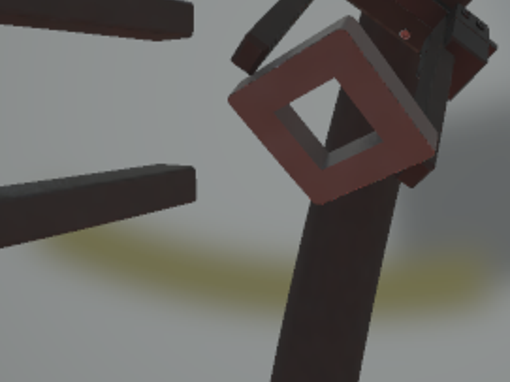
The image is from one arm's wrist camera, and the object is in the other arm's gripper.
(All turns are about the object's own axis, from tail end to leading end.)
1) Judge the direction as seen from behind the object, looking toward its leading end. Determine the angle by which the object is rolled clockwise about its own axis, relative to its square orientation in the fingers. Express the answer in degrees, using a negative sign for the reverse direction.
-19

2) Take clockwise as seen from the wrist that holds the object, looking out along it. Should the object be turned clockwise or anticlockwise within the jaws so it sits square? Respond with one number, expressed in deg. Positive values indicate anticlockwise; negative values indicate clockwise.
-19
